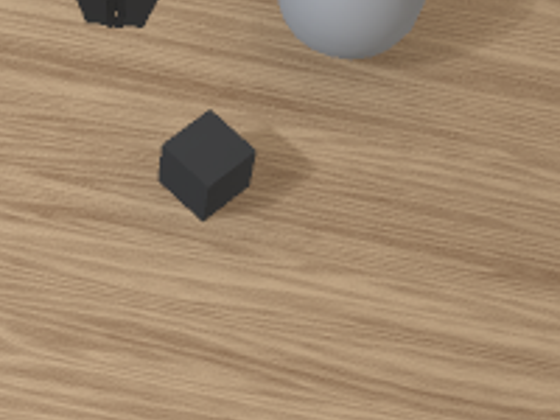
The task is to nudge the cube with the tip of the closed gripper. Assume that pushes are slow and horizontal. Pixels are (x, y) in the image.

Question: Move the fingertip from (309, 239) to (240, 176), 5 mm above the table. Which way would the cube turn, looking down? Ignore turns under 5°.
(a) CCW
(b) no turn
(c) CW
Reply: a
